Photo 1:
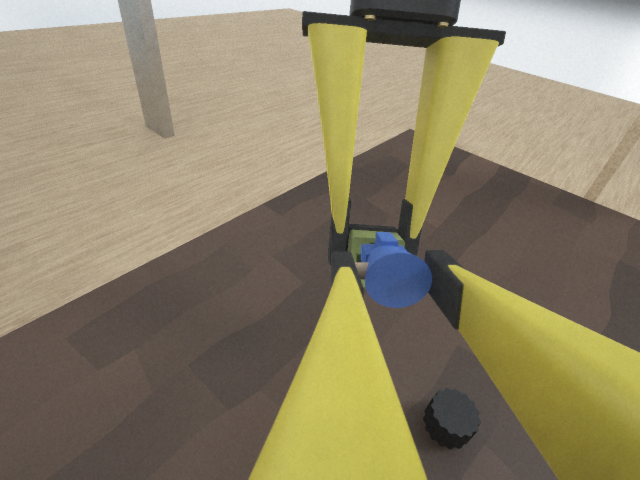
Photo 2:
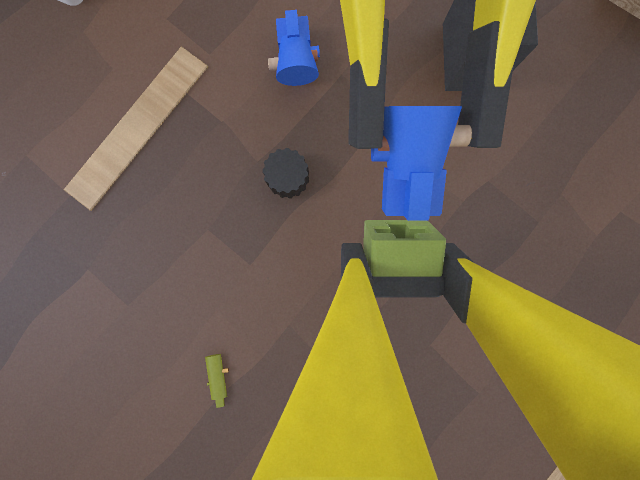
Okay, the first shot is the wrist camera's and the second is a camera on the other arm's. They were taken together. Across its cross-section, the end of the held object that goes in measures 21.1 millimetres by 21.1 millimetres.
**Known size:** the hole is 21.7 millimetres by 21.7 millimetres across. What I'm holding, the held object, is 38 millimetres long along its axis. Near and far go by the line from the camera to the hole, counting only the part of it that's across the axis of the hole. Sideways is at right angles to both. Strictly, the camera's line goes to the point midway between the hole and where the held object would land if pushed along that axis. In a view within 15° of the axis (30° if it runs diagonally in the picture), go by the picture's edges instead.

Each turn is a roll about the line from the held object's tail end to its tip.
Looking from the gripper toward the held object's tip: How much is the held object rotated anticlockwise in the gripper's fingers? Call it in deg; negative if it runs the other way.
-3.5
